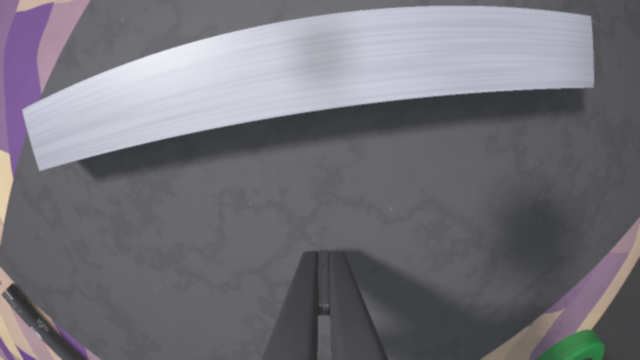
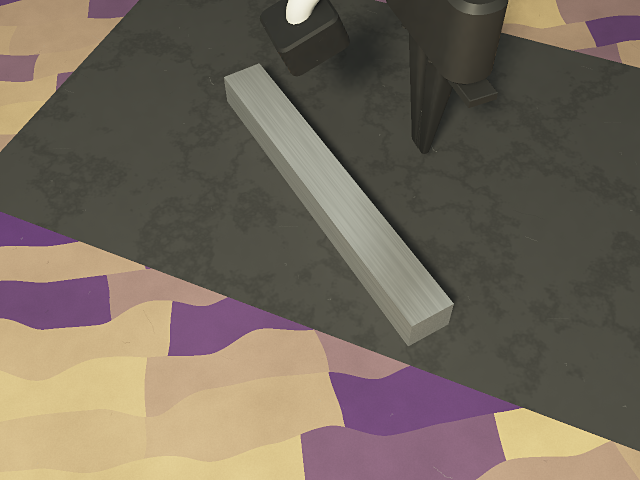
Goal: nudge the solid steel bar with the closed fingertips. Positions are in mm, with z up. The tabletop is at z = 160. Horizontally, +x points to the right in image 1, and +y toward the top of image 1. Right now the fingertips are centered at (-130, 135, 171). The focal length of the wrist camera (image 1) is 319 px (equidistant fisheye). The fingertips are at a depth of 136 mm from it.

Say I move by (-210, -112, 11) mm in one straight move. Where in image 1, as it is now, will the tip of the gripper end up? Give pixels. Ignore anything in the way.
(59, 355)

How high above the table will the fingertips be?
22 mm

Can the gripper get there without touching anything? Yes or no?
Yes
